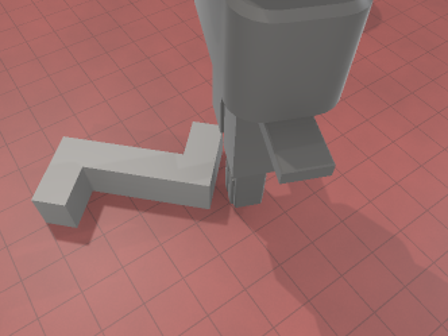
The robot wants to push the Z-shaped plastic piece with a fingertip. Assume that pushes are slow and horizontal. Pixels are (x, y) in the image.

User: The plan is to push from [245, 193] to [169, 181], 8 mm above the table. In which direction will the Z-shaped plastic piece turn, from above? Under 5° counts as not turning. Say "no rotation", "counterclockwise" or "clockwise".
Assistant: no rotation

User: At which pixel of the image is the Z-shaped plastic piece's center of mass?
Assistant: [136, 173]
